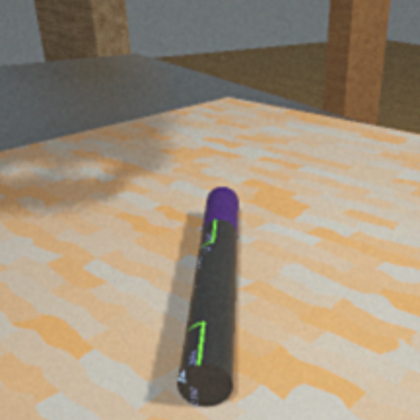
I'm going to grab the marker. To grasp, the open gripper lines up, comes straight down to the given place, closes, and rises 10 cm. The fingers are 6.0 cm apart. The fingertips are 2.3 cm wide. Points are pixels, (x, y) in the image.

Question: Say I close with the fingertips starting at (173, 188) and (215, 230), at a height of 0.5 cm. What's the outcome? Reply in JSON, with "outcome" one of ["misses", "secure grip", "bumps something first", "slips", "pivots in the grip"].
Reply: {"outcome": "bumps something first"}
